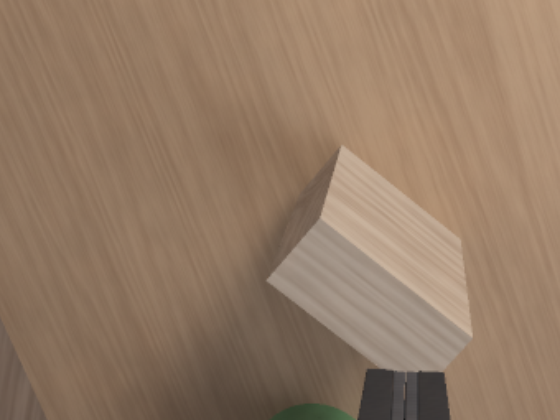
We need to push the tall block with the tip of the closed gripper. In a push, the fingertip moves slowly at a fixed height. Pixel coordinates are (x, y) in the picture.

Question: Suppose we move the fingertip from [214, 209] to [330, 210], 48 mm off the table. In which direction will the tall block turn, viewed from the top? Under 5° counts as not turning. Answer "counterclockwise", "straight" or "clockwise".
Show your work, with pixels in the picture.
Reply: In the picture, it goes mostly right.
The center of mass is at [375, 257]. Projected to the push's height, it's at [375, 263].
The push's line passes above the center of mass.
Pushing right, above the center of mass, turns it clockwise.
Answer: clockwise
